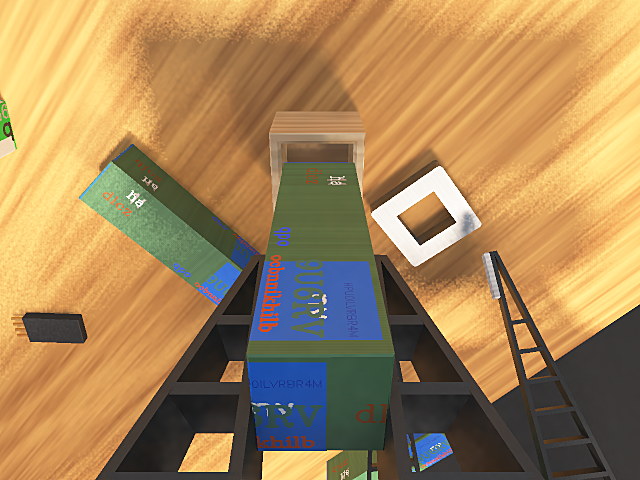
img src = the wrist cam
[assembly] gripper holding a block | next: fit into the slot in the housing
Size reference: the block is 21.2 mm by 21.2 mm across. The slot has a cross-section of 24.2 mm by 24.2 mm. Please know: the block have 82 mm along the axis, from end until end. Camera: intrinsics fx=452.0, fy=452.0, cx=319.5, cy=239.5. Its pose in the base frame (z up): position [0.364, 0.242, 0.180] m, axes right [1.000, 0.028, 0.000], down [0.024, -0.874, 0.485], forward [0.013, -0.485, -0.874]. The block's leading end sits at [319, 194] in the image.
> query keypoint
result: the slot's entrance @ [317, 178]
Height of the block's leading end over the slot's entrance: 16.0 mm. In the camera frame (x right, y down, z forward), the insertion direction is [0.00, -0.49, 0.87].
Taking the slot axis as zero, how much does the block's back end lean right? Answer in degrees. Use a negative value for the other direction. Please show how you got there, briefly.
Leading end at [319, 194]
50 mm back along its center line: [319, 286]
If it were straight, that would be at [318, 286]
The difference has a component of 0.9 px right
At about 4.62 px/mm, that's 0.9 / 4.62 = 0.2 mm
Its back end leans asin(0.2 / 50) = 0° that way
Answer: 0
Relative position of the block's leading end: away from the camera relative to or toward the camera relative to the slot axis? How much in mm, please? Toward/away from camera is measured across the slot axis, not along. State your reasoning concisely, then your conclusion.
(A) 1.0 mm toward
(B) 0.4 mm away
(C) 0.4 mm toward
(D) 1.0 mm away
Leading end at [319, 194], slot at [317, 178]
Gap along the axis ≈ 16.0 mm
Pushed straight in, it lands at [319, 176]
Its miss has a component of 2.7 px toward the camera
Scale that way ≈ 2.73 px/mm
Offset = 2.7 / 2.73 = 1.0 mm
Answer: A
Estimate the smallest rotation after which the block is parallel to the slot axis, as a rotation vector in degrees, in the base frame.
[0, 0, 0]
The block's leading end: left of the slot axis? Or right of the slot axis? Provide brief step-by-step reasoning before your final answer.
Leading end at [319, 194], slot at [317, 178]
Gap along the axis ≈ 16.0 mm
Pushed straight in, it lands at [319, 176]
Its miss has a component of 1.9 px right
Scale that way ≈ 2.9 px/mm
Offset = 1.9 / 2.9 = 0.7 mm
Answer: right
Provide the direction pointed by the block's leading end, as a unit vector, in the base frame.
[0.00, 0.00, -1.00]
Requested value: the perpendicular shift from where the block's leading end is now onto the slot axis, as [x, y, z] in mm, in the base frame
[-0.6, -1.0, 0.0]
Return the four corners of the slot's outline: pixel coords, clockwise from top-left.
[280, 144], [353, 144], [351, 210], [283, 210]
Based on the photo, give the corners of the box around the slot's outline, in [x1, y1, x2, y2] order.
[280, 144, 353, 210]
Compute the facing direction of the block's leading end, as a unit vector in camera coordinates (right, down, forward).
[0.00, -0.48, 0.87]
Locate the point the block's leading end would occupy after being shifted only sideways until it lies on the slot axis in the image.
[317, 197]
